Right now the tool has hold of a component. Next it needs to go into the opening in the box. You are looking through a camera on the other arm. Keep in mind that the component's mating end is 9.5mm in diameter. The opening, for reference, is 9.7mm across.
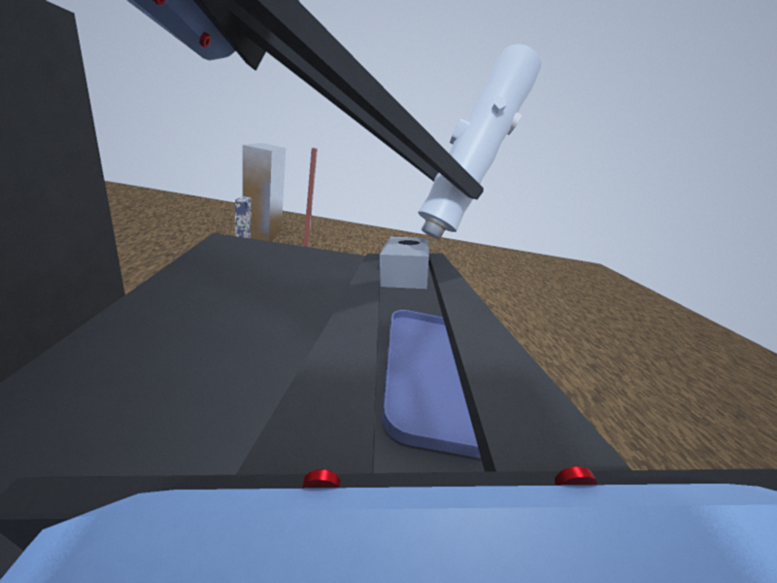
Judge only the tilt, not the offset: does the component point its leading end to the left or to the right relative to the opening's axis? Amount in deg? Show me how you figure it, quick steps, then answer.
Leading end at [430, 234]
50 mm back along its center line: [486, 128]
If it were straight, that would be at [438, 100]
The difference has a component of 54.5 px to the right
At about 2.57 px/mm, that's 54.5 / 2.57 = 21.2 mm
Its rear end leans asin(21.2 / 50) = 25° that way, so its leading end points to the left
Answer: Left, 25°
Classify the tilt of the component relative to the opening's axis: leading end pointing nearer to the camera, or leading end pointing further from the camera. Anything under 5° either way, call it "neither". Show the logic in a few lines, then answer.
If it were straight, the component would be seen about 78° from end-on
It's seen about 99° from end-on
Its rear end leans 99 - 78 = 21° further from the camera, so its leading end points nearer to the camera
Answer: Nearer
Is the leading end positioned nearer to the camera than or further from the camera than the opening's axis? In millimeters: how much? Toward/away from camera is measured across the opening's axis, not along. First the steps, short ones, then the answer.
Leading end at [430, 234], opening at [409, 242]
Gap along the axis ≈ 4.7 mm
Pushed straight in, it lands at [429, 245]
Its miss has a component of 2.2 px nearer to the camera
Scale that way ≈ 0.52 px/mm
Offset = 2.2 / 0.52 = 4.2 mm
Answer: Nearer, 4.2 mm
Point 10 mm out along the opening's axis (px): [409, 220]
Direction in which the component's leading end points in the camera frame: [-0.46, 0.89, 0.06]
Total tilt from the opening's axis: 32°
